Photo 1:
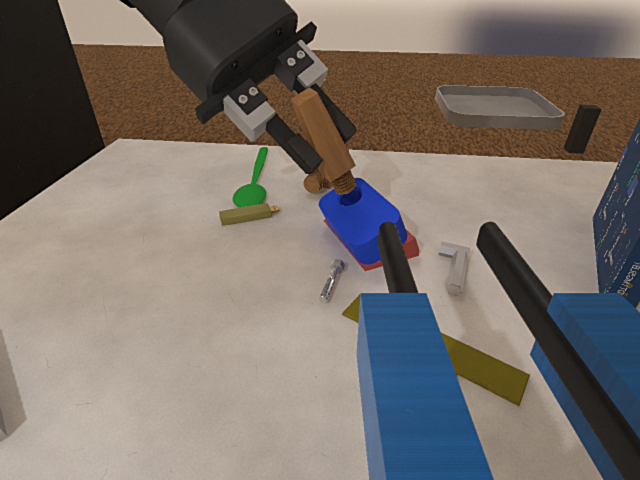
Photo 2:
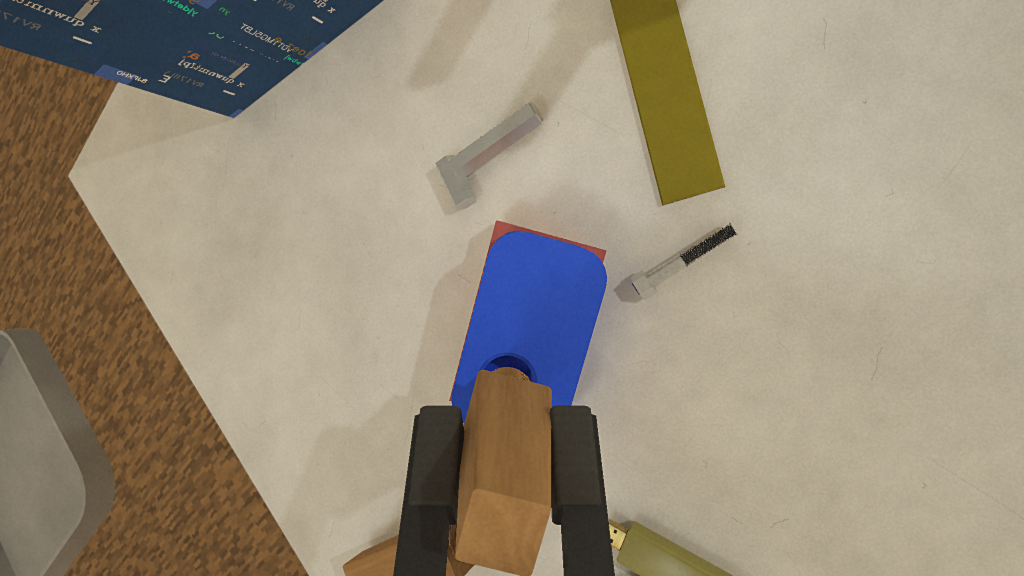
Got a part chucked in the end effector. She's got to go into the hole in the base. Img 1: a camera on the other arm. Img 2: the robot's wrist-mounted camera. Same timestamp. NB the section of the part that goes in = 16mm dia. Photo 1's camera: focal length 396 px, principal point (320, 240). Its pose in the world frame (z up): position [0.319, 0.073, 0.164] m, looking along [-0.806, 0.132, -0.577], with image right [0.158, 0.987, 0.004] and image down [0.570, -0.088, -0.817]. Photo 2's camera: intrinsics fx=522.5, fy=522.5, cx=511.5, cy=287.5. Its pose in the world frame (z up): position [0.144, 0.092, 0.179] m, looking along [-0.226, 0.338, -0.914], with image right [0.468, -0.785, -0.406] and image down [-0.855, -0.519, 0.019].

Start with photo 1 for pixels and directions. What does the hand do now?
It's lined up and straight, so push it straight in.
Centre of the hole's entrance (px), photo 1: (350, 196)
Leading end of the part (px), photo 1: (345, 187)
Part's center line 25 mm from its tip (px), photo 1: (332, 159)
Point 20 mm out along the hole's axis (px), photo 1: (340, 175)
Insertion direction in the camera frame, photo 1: [0.38, 0.65, 0.66]
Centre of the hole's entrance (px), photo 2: (507, 381)
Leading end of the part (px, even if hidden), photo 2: (506, 391)
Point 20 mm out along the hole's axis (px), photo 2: (506, 404)
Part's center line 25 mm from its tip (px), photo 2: (505, 424)
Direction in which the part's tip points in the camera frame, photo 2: [0.00, -0.14, 0.99]
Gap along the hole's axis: 8.7 mm
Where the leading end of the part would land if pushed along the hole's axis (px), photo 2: (507, 382)
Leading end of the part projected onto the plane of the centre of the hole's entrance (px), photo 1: (349, 196)
